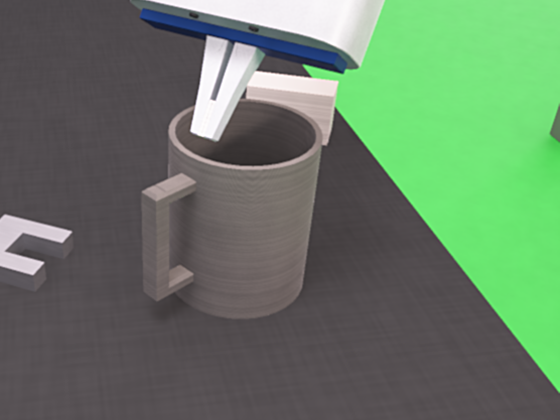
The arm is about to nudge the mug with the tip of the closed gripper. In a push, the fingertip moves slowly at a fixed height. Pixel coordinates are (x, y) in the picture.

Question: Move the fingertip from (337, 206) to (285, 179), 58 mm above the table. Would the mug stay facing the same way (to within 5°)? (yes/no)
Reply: no
